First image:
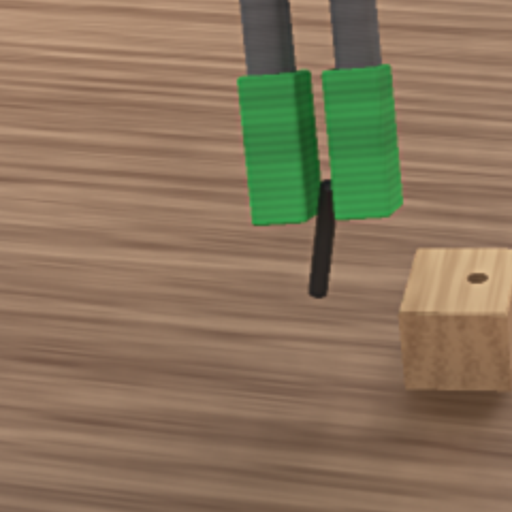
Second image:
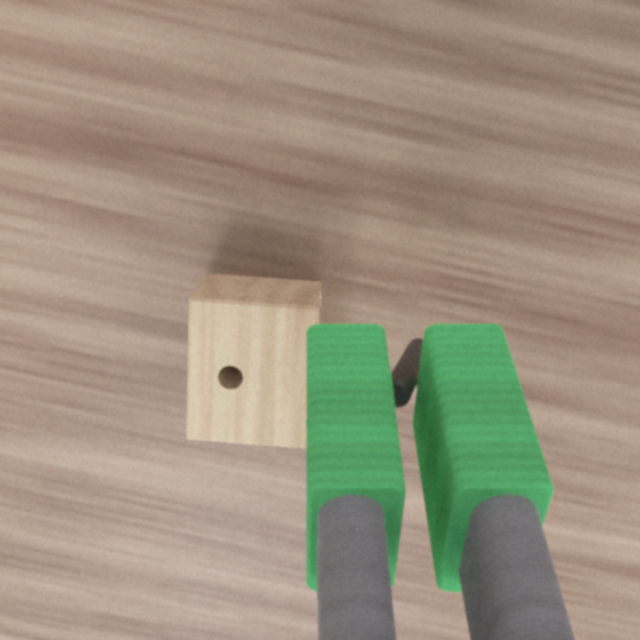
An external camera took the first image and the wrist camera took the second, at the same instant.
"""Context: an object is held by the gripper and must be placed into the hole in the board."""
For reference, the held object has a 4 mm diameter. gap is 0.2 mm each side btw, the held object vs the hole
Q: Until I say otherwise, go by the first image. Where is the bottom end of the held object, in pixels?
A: (317, 294)

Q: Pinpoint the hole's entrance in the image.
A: (477, 278)

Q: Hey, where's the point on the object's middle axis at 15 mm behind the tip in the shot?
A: (324, 235)

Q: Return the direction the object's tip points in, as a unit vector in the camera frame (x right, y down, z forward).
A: [-0.17, 0.77, 0.61]

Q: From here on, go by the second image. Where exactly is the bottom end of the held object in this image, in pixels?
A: (419, 349)

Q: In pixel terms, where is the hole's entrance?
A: (230, 377)

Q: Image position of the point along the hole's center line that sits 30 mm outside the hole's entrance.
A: (199, 454)

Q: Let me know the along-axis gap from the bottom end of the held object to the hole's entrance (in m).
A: 0.000

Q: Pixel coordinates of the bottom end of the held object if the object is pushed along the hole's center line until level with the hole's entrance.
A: (419, 348)

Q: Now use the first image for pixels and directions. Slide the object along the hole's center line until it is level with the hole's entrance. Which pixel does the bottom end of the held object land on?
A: (317, 296)

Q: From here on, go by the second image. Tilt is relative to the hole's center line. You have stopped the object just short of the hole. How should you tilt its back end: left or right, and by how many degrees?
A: Right, 12.4°

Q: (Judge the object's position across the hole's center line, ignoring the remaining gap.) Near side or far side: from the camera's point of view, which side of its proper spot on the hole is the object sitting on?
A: Near side

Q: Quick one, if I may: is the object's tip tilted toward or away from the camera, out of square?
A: Away

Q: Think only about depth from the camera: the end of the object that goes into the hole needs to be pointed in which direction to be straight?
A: Toward the camera

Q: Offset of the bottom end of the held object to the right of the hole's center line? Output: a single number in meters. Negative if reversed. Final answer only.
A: 0.032
